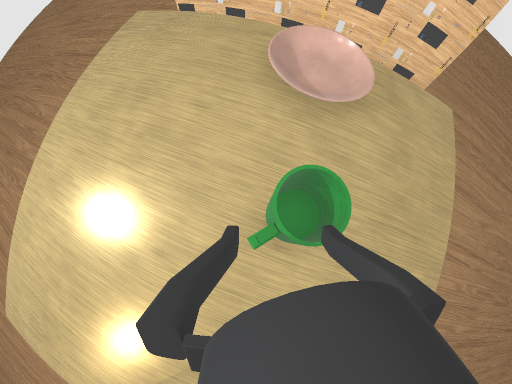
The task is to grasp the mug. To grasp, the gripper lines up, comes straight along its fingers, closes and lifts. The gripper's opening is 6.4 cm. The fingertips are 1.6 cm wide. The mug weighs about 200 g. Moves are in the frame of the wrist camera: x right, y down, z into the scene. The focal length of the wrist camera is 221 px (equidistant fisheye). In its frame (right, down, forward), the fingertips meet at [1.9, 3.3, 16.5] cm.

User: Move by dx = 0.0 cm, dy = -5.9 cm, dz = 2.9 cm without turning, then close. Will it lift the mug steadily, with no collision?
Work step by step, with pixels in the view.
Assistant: Open fingertips: [241, 161] and [312, 163]
Their height above the table: 8.8 cm
Way in: a finger hits the mug at [324, 171].
Answer: No.

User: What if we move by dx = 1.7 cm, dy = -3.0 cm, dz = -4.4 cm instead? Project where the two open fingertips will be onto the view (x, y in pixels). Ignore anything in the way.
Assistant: [263, 196] and [369, 197]

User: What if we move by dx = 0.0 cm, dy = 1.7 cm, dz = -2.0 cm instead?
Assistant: [237, 264] and [328, 262]

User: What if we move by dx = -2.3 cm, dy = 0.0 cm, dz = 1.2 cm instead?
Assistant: [211, 231] and [290, 232]

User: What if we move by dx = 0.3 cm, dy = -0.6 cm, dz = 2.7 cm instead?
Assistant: [244, 222] and [316, 222]
